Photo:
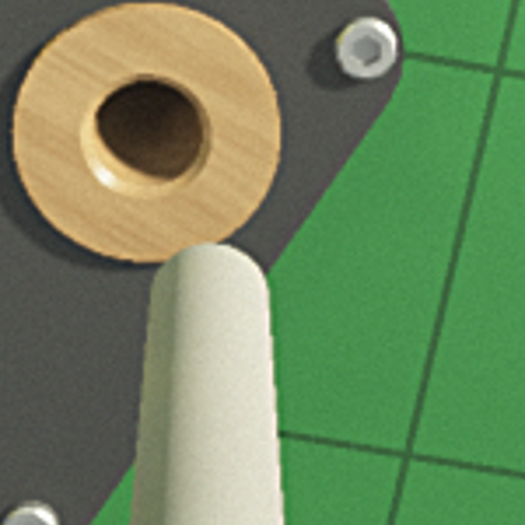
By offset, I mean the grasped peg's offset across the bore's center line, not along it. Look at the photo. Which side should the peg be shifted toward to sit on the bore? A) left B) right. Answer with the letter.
A

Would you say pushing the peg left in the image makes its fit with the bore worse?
No

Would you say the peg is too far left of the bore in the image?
No

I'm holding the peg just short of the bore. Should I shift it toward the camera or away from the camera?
I should shift it toward the camera.
